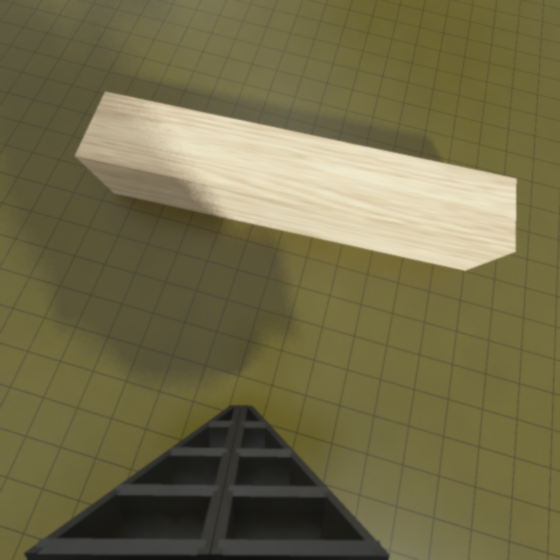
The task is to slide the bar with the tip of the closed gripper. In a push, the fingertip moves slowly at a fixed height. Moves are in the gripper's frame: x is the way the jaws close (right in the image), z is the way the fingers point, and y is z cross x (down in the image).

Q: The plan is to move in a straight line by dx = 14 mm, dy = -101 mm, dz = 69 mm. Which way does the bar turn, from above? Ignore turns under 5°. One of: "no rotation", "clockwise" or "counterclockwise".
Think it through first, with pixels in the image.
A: The push goes from (241, 411) to (286, 125).
In the image, it goes mostly up.
The center of mass is at (296, 186).
The push's line passes left of the center of mass.
Pushing up, left of the center of mass, turns it clockwise.
Answer: clockwise

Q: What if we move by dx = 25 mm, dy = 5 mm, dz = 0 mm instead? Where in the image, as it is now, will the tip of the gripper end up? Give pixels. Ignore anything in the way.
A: (311, 423)
